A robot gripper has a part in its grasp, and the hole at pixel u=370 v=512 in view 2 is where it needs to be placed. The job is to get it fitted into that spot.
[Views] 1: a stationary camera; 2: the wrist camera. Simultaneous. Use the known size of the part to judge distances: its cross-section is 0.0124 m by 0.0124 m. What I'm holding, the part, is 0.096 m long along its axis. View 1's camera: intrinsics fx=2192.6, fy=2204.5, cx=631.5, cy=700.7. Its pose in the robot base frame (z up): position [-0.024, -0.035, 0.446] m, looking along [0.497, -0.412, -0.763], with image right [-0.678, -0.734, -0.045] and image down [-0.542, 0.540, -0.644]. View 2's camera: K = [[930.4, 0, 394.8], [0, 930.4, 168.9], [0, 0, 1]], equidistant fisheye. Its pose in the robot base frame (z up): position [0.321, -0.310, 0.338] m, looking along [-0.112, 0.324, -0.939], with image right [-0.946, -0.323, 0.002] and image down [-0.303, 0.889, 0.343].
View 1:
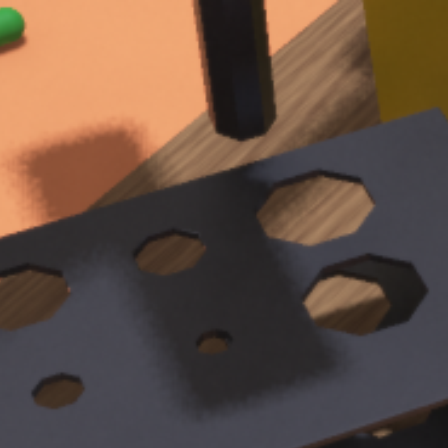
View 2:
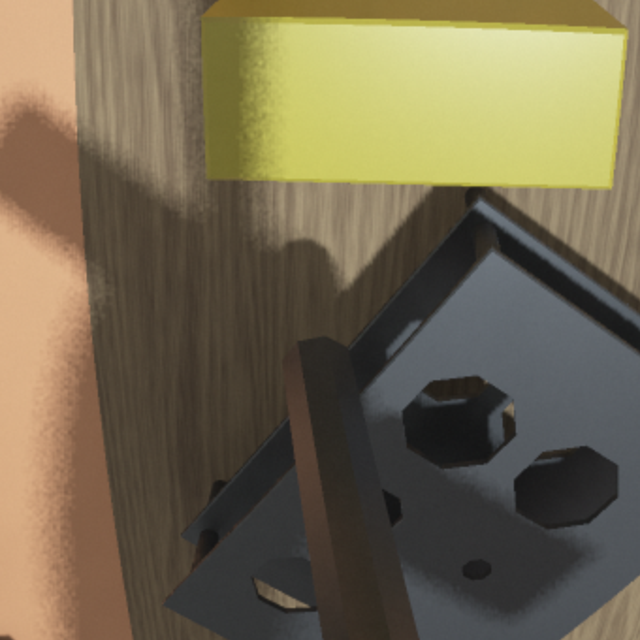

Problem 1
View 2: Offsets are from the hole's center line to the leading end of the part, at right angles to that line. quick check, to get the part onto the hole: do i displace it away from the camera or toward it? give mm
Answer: away from the camera, 37.1 mm
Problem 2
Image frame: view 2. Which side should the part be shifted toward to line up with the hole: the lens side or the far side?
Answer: the far side
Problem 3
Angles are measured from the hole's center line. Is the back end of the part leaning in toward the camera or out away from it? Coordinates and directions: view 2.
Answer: away
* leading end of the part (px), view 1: [242, 116]
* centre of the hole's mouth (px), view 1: [169, 250]
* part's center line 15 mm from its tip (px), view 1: [235, 59]
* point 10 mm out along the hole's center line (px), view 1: [157, 207]
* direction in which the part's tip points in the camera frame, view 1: [-0.06, 0.50, 0.86]
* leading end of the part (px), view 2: [317, 364]
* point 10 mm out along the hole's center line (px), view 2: [369, 544]
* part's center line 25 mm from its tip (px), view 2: [334, 457]
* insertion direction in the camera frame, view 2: [0.00, -0.34, 0.94]
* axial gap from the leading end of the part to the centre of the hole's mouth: 2.5 mm
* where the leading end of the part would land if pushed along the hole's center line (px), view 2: [318, 357]
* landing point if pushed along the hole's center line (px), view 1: [244, 127]
